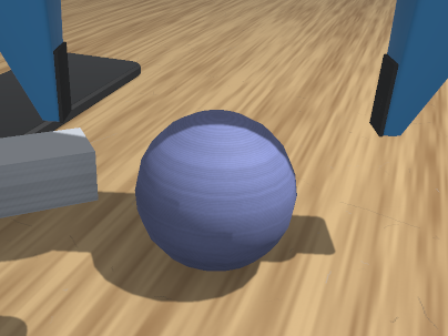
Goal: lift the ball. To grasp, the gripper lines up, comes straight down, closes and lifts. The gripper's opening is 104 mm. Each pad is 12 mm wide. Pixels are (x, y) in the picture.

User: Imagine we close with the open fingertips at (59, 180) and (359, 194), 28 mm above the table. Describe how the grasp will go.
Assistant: It's held firmly, and lifts cleanly.
